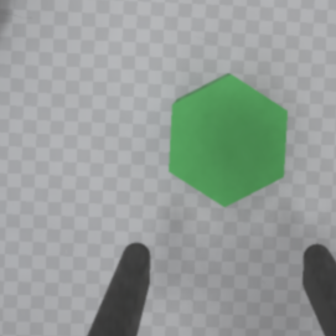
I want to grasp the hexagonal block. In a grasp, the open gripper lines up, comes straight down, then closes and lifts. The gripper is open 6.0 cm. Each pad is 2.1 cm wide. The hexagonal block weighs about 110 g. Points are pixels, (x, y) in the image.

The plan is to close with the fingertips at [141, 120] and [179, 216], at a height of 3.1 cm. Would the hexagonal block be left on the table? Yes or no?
Yes
